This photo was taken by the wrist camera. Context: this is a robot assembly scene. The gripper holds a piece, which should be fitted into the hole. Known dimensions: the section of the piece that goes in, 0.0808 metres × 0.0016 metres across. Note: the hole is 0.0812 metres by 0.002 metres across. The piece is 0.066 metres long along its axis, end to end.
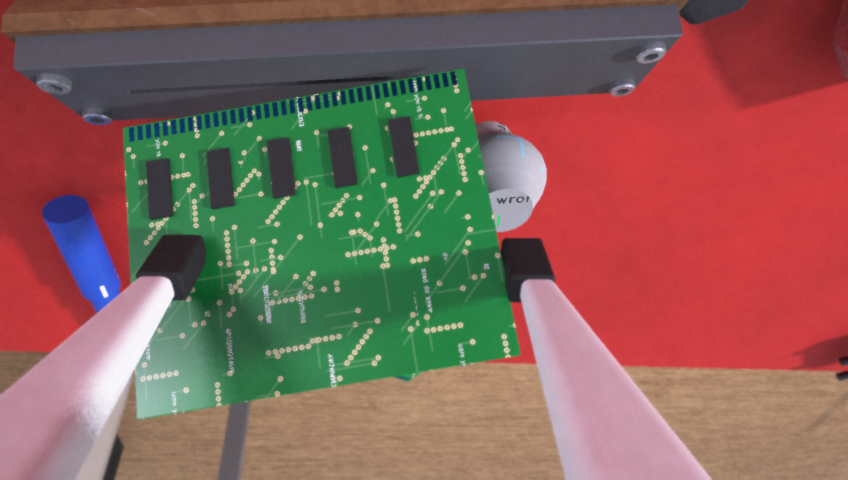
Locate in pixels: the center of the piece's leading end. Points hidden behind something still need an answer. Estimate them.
(293, 99)
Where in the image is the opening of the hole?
(295, 83)
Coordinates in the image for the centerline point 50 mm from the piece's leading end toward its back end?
(319, 310)
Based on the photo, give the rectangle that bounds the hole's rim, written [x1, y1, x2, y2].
[132, 72, 453, 93]
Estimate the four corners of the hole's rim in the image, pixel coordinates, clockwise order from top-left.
(132, 89), (453, 72), (452, 76), (136, 93)
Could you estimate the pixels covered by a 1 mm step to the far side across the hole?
1.9
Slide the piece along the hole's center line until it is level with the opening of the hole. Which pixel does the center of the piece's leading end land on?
(293, 71)
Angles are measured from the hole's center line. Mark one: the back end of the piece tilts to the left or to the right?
right
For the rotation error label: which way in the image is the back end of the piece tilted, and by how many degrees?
Right, 4.7°
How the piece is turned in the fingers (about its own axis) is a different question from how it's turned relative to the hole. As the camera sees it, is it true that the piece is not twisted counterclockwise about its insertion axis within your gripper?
No
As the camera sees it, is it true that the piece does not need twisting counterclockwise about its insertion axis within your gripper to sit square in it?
Yes
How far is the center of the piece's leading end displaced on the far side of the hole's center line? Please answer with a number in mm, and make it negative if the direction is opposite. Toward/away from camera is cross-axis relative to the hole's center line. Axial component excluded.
-5.9
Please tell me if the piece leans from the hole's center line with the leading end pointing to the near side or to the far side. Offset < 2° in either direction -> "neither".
Far side
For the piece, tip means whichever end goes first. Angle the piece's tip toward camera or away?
toward
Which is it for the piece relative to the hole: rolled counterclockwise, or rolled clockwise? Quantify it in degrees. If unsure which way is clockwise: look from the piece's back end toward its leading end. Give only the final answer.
Counterclockwise, 4.1°
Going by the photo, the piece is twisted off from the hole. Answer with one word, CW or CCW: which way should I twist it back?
CW
